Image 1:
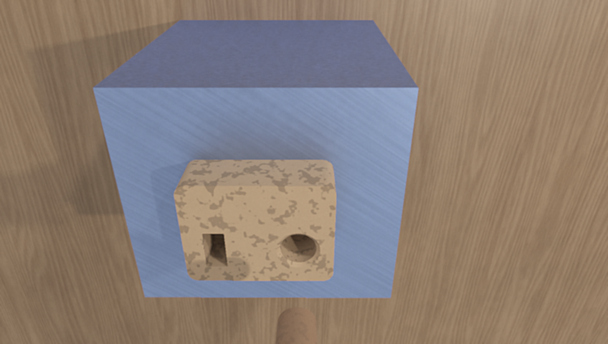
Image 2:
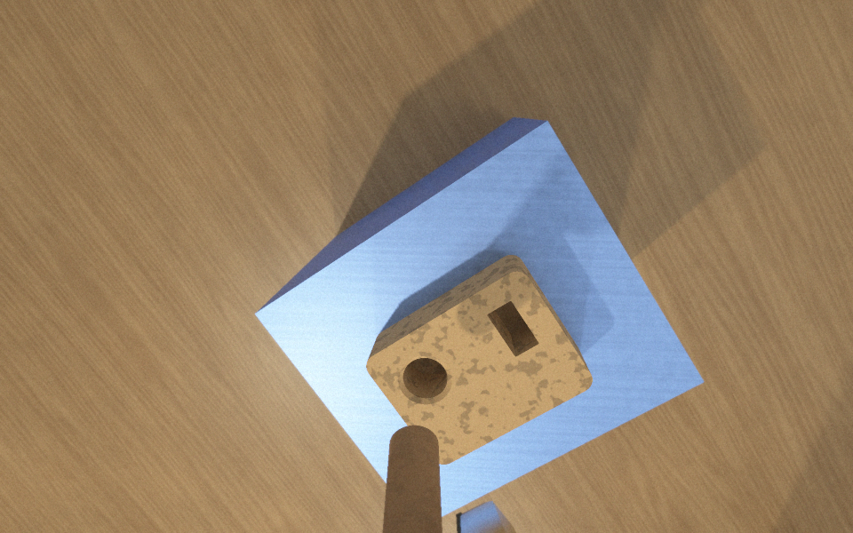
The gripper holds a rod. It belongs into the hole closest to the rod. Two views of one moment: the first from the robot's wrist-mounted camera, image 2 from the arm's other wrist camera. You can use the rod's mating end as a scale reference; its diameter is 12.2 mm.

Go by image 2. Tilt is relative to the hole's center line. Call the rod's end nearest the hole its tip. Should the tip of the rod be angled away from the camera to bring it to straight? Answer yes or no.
yes
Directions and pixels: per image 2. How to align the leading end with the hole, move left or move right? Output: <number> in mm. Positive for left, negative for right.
-0.3
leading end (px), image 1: x=296, y=323
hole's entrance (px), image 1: x=298, y=250
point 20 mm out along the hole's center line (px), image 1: x=297, y=289
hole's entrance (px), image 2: x=424, y=380
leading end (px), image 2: x=414, y=445
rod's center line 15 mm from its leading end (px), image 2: x=413, y=491
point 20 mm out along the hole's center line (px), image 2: x=419, y=414
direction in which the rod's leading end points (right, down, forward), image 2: [-0.01, -0.39, 0.92]
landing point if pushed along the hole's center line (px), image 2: x=424, y=380
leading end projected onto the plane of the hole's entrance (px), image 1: x=298, y=251
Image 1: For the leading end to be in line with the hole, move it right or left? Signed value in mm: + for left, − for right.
0.2
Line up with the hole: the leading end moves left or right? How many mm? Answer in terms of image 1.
0.2 mm left
